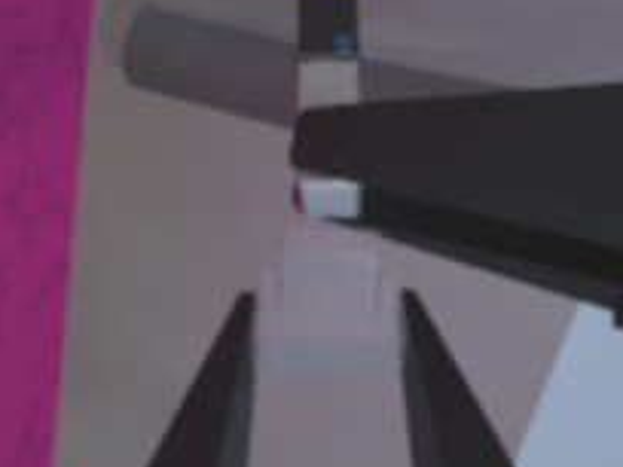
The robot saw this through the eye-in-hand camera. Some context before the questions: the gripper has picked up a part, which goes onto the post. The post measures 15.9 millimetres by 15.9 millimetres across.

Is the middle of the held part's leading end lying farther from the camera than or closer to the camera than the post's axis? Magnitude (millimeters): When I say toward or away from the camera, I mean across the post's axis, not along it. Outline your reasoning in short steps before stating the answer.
Leading end at (329, 265), post at (330, 203)
Gap along the axis ≈ 15.3 mm
Pushed straight on, it lands at (328, 214)
Its miss has a component of 11.0 px farther from the camera
Scale that way ≈ 2.13 px/mm
Offset = 11.0 / 2.13 = 5.2 mm
Final answer: 5.2 mm farther
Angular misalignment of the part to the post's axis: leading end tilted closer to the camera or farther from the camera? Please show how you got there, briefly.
If it were straight, the part would be seen about 60° from end-on
It's seen about 43° from end-on
Its tail end leans 60 - 43 = 17° closer to the camera, so its leading end points farther from the camera
Final answer: farther
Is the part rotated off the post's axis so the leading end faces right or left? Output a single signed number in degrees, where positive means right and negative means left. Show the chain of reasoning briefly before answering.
Leading end at (329, 265)
30 mm back along its center line: (327, 358)
If it were straight, that would be at (330, 378)
The difference has a component of 2.3 px left
At about 4.42 px/mm, that's 2.3 / 4.42 = 0.5 mm
Its tail end leans asin(0.5 / 30) = 1° that way, so its leading end points right
Final answer: 1
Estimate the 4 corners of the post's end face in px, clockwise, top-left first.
(303, 189), (355, 188), (354, 217), (305, 217)
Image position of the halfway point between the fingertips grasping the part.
(328, 318)
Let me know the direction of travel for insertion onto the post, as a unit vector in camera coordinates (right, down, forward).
[-0.01, -0.84, 0.55]
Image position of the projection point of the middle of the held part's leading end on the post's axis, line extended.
(330, 255)
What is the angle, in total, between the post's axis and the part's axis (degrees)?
17
